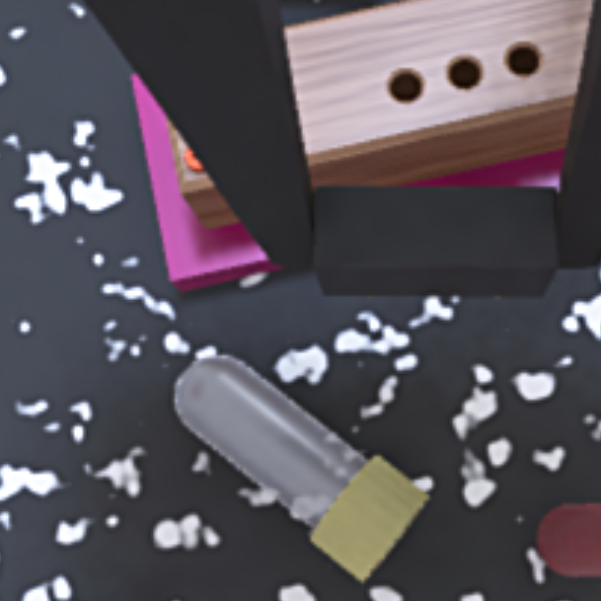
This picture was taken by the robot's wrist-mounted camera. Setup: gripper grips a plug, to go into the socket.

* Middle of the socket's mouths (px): (464, 72)
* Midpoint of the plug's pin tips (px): (432, 285)
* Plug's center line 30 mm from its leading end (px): (434, 235)
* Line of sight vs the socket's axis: 28°
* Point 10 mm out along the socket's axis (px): (466, 46)
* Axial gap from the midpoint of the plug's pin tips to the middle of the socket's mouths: 1 mm
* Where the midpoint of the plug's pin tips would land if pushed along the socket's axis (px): (432, 287)
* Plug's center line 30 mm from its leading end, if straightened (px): (432, 234)

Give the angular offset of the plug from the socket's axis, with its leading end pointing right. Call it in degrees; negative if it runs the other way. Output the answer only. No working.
-1

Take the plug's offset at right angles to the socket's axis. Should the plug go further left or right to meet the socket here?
right

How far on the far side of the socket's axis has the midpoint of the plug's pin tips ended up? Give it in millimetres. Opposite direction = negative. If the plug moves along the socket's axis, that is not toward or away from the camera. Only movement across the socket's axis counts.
-44

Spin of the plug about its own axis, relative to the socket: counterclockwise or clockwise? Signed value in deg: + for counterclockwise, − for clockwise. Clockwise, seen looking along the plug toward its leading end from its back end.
-14

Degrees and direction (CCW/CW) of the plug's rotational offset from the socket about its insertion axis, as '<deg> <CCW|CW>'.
14 CW
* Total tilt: 1°
